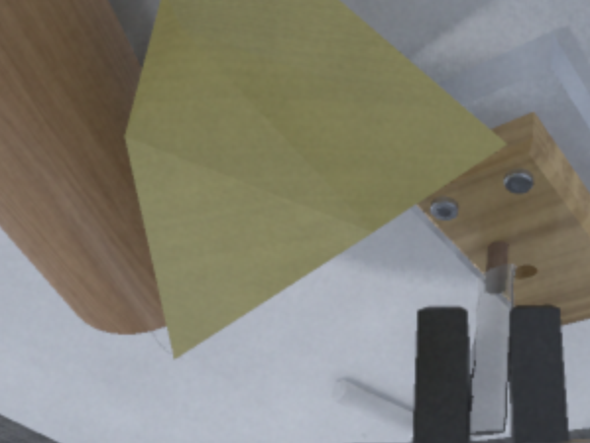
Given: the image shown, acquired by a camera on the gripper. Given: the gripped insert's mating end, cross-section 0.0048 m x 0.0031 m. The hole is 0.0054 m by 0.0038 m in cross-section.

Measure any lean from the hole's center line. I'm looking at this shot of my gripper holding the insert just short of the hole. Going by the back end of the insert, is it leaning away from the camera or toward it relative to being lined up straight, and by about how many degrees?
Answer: Away from the camera, 18°

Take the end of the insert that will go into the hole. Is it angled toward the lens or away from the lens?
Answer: Toward the lens

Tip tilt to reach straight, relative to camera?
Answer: 18° away from the camera.

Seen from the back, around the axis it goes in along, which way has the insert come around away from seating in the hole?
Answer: Counterclockwise

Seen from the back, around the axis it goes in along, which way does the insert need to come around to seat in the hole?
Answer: Clockwise

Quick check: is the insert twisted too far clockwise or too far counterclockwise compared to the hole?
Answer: counterclockwise

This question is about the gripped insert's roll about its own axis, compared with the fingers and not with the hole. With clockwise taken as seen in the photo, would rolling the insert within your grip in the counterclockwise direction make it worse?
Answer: No

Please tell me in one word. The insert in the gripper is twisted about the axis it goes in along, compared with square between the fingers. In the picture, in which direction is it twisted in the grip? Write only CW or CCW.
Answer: CW

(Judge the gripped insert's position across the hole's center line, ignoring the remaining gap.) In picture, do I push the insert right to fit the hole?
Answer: Yes

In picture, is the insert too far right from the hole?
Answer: No

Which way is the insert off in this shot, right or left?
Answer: It's off to the left.

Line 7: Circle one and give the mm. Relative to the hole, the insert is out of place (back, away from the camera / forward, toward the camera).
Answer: Forward, toward the camera, 9 mm
